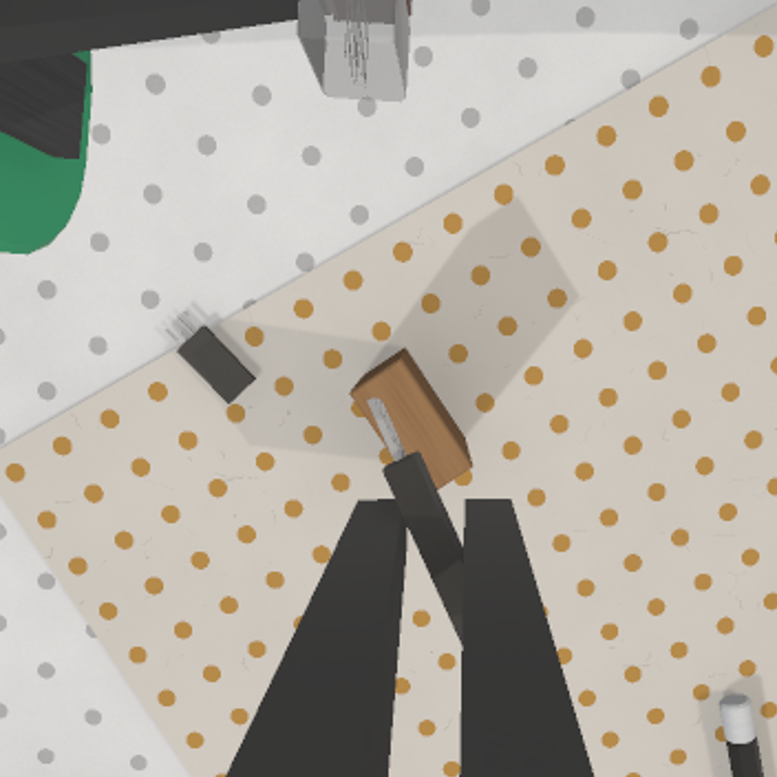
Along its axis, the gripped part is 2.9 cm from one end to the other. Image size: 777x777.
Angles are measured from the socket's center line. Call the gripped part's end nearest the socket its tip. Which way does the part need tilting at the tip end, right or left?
Right
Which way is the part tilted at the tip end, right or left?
Left
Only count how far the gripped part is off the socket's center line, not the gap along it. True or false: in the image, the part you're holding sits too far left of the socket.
False
